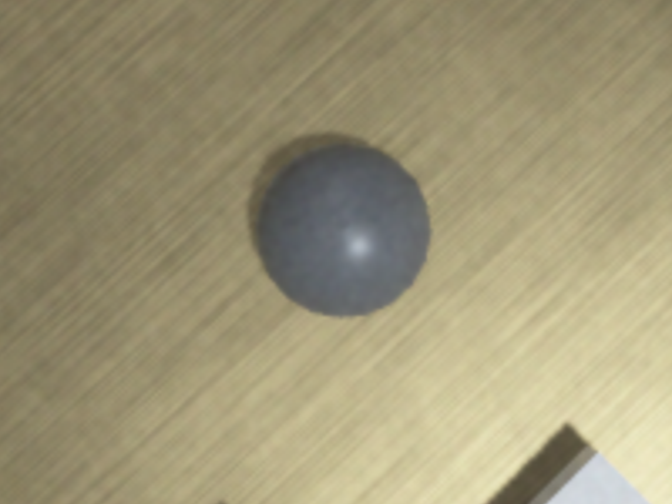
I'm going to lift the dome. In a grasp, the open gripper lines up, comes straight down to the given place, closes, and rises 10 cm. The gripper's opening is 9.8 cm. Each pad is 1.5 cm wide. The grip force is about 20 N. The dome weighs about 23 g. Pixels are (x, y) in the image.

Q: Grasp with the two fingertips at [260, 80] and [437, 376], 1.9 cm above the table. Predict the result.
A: It slips out of the fingers as they lift.
